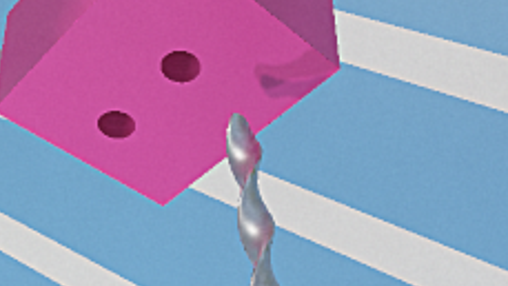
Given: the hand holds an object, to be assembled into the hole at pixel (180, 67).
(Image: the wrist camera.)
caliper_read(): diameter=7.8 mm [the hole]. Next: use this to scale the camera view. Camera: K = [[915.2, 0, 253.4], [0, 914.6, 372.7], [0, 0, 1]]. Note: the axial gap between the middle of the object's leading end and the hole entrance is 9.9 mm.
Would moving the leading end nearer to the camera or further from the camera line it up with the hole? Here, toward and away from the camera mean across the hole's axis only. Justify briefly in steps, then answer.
Leading end at (240, 124), hole at (180, 67)
Gap along the axis ≈ 9.9 mm
Pushed straight in, it lands at (239, 87)
Its miss has a component of 20.2 px further from the camera
Scale that way ≈ 4.01 px/mm
Offset = 20.2 / 4.01 = 5.0 mm
Answer: Nearer

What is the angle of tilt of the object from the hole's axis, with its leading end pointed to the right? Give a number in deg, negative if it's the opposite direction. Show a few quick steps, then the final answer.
Leading end at (240, 124)
30 mm back along its center line: (260, 254)
If it were straight, that would be at (244, 248)
The difference has a component of 17.2 px to the right
At about 5.66 px/mm, that's 17.2 / 5.66 = 3.0 mm
Its rear end leans asin(3.0 / 30) = 6° that way, so its leading end points to the left
Answer: -6

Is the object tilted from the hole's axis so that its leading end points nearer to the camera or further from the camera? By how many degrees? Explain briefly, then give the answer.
Leading end at (240, 124)
30 mm back along its center line: (260, 254)
If it were straight, that would be at (244, 248)
The difference has a component of 6.4 px further from the camera
At about 3.49 px/mm, that's 6.4 / 3.49 = 1.8 mm
Its rear end leans asin(1.8 / 30) = 3° that way, so its leading end points nearer to the camera
Answer: 3° nearer
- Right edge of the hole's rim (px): (200, 67)
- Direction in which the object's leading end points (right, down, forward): [-0.13, -0.89, 0.44]
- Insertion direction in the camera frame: [-0.03, -0.87, 0.50]
